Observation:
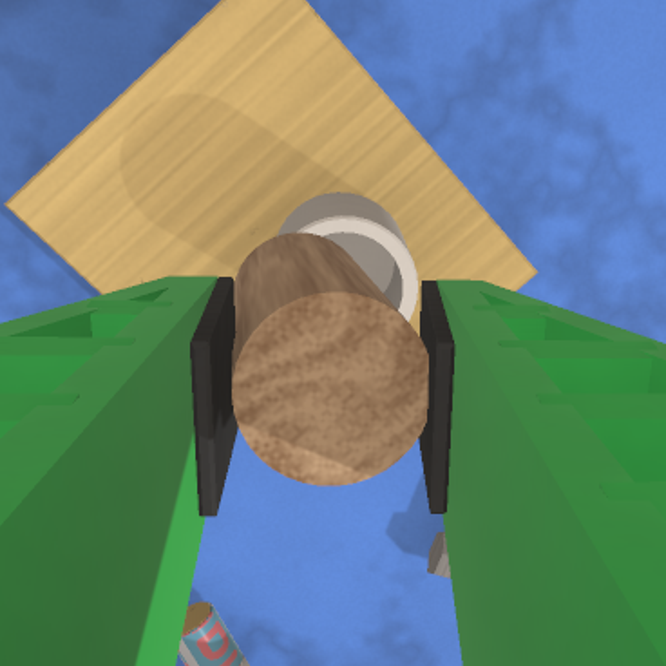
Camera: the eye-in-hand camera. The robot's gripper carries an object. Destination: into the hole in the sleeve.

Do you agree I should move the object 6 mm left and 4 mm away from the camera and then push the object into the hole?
No. That move goes the wrong way. Swing the object's rear end 4.5 degrees left and 6.3 degrees away from the camera, pivoting on its leading end. Shift the object 6 mm right and 4 mm away from the camera. Then push it straight in.
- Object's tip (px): (299, 297)
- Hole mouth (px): (344, 289)
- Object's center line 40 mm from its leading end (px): (329, 376)
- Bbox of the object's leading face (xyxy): [232, 232, 365, 361]
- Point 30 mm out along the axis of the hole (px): (353, 361)
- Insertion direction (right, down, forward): [-0.15, -0.33, 0.93]
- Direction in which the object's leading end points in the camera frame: [-0.22, -0.22, 0.95]
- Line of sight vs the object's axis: 10.6 degrees
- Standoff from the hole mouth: 16 mm
